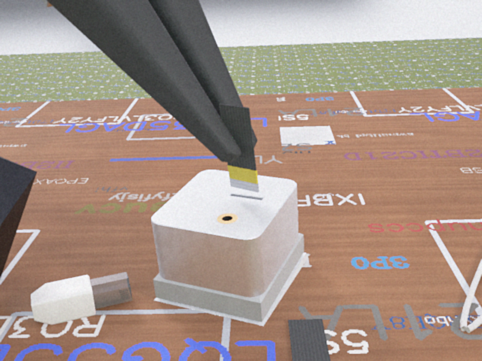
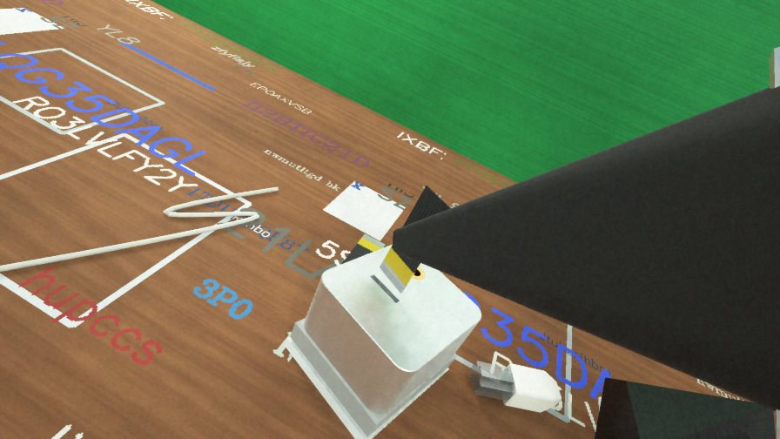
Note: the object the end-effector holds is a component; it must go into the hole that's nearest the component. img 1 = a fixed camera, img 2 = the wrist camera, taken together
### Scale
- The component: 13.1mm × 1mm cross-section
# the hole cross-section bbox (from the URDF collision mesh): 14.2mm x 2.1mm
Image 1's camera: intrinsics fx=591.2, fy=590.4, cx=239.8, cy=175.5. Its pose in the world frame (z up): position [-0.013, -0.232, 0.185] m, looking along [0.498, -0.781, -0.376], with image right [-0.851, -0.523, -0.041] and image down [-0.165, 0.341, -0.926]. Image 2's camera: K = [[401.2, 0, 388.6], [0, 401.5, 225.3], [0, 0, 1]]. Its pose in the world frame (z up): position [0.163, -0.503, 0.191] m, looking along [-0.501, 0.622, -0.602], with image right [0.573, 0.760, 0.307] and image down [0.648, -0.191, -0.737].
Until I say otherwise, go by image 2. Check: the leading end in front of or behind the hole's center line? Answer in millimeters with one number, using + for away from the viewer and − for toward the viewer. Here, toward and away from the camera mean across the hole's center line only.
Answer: 0.7
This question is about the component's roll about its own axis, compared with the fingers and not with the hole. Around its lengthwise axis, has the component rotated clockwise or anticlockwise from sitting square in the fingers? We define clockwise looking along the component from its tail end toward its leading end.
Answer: Anticlockwise
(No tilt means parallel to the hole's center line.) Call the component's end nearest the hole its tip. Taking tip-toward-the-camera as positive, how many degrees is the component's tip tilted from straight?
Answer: 4 degrees
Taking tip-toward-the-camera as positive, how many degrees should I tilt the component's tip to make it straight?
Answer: -4 degrees
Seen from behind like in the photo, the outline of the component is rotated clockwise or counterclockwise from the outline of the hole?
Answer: clockwise
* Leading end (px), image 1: (244, 189)
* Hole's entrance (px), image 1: (246, 196)
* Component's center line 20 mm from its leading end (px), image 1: (239, 145)
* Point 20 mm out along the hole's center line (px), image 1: (242, 151)
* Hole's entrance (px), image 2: (385, 287)
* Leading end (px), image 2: (390, 279)
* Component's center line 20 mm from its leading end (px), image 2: (415, 237)
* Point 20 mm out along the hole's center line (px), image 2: (405, 247)
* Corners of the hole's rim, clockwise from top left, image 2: (370, 275), (374, 273), (400, 300), (396, 302)
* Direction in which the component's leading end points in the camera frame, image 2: [-0.42, 0.77, 0.49]
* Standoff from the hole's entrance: 3.9 mm
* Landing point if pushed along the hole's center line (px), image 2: (386, 287)
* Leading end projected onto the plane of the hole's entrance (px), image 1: (245, 197)
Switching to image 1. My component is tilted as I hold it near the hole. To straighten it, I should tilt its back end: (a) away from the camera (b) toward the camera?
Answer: a
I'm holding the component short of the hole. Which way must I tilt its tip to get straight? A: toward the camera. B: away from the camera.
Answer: A
